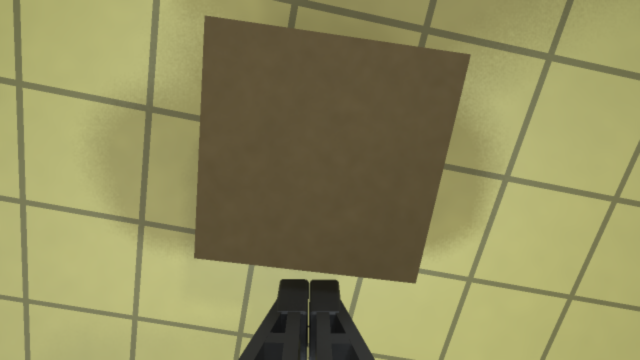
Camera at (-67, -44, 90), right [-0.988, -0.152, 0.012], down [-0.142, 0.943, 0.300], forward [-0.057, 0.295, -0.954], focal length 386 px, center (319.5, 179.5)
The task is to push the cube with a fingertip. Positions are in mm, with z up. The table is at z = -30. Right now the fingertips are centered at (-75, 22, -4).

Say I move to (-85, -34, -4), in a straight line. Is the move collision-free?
No
